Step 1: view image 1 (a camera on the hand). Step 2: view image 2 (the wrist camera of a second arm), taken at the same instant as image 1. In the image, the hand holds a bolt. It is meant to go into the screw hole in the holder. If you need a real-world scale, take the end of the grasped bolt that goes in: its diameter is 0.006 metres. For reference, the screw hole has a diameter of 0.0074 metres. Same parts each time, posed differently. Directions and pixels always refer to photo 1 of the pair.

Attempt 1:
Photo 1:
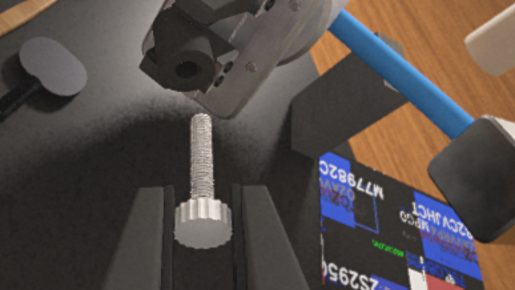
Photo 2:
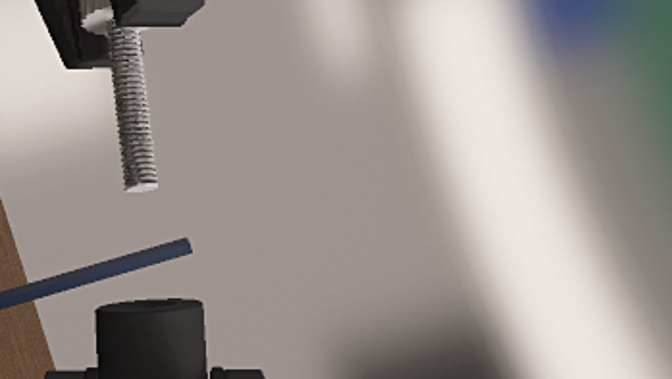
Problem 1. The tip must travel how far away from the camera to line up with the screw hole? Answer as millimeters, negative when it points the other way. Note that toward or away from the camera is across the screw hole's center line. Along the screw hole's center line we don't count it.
-1.3
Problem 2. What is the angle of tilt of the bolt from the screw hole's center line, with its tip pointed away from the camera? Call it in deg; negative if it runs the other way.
+1
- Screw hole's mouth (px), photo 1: (187, 72)
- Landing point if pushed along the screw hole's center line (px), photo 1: (191, 74)
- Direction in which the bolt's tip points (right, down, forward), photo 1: [-0.01, -0.65, 0.76]

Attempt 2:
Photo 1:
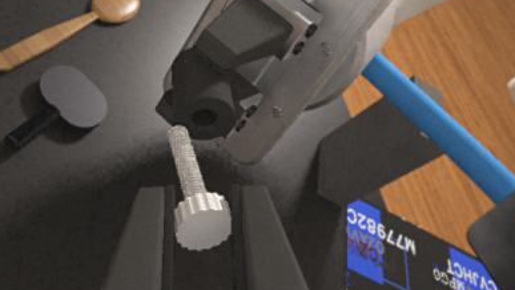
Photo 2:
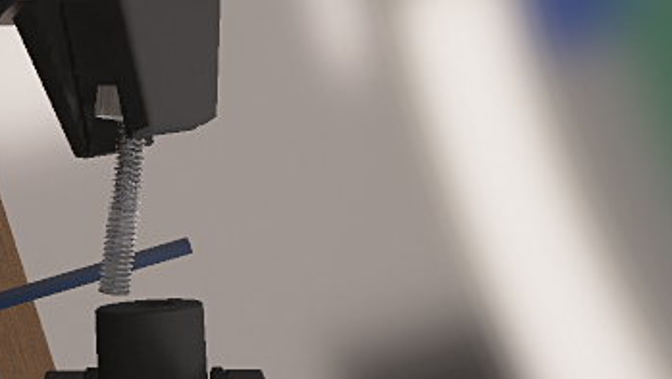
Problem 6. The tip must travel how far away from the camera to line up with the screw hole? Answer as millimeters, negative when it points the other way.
-2.3
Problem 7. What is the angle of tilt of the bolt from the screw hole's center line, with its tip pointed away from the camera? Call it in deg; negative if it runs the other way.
+6
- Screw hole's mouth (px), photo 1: (204, 120)
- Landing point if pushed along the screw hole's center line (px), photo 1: (177, 128)
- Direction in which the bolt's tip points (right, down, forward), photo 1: [-0.22, -0.51, 0.84]

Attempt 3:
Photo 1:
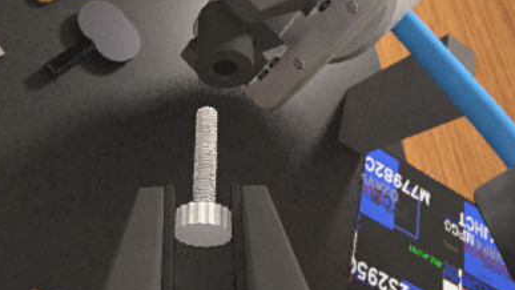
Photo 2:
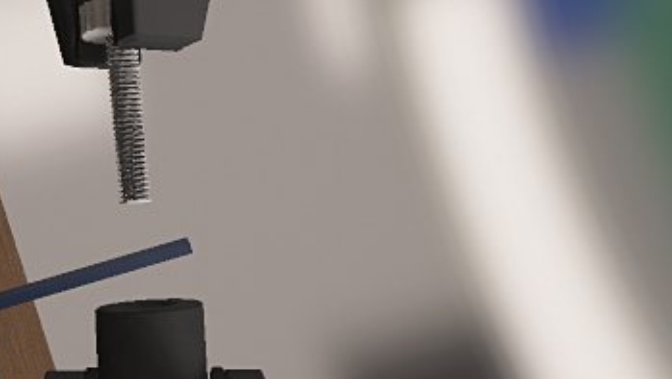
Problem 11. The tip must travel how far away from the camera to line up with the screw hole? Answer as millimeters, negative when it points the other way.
+1.1
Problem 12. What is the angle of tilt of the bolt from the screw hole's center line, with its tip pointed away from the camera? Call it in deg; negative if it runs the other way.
-2
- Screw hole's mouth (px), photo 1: (224, 70)
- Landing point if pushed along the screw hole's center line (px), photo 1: (208, 68)
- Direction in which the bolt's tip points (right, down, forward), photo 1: [0.04, -0.73, 0.68]

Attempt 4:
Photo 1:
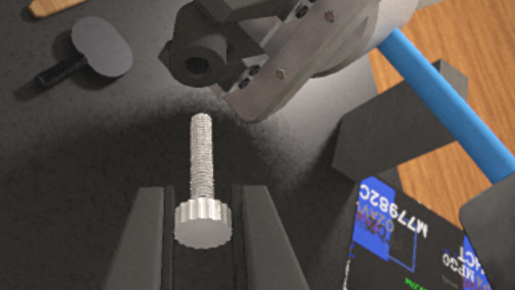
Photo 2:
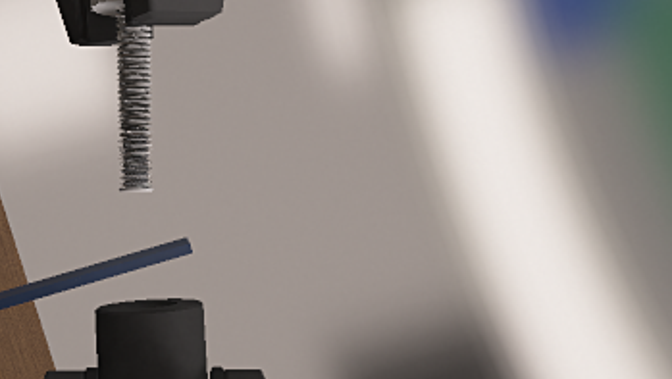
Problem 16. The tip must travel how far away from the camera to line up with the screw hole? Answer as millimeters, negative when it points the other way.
-2.5
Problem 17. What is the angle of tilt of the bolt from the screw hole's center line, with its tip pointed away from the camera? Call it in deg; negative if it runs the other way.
+1
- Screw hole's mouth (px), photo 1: (196, 68)
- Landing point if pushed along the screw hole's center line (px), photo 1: (204, 74)
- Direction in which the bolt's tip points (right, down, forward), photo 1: [-0.01, -0.65, 0.76]

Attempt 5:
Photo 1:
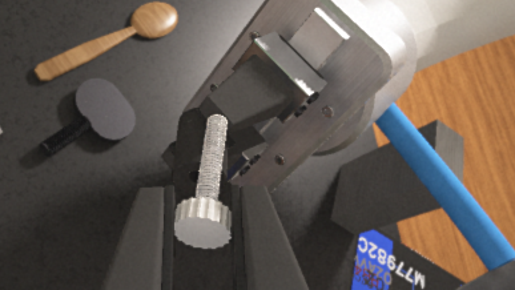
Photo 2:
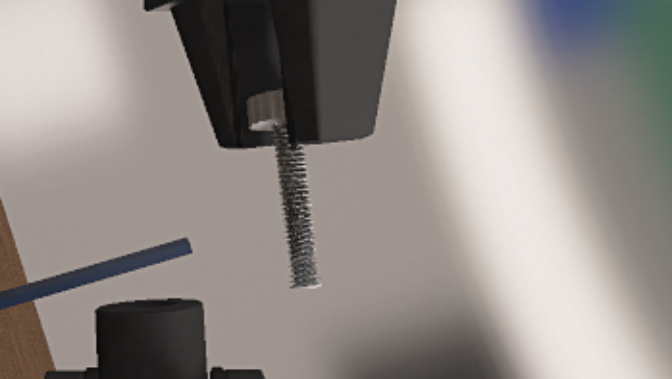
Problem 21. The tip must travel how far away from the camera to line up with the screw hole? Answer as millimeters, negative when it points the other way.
+30.0
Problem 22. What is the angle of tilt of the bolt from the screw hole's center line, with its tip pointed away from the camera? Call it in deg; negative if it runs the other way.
0
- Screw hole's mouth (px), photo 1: (199, 179)
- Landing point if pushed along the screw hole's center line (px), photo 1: (217, 120)
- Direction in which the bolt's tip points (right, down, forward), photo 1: [0.13, -0.64, 0.76]

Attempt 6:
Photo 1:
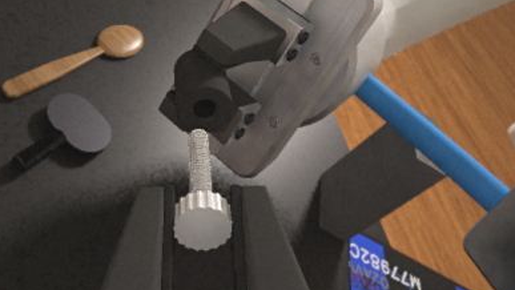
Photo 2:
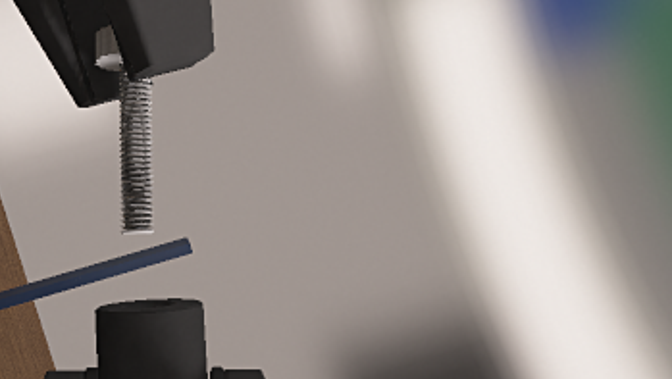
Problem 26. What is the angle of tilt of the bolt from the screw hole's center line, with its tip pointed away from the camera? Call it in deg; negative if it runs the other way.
+4
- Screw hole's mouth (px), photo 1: (204, 111)
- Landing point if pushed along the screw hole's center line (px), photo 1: (195, 111)
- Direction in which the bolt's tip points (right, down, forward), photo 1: [-0.03, -0.45, 0.89]
